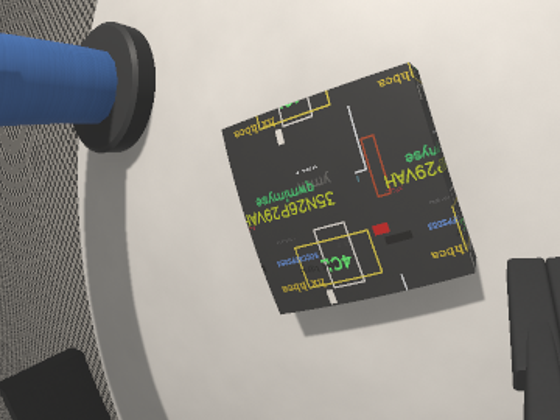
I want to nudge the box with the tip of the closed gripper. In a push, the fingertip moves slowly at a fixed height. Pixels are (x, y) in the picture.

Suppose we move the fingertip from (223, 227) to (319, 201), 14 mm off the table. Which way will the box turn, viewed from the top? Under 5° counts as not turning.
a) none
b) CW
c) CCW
a
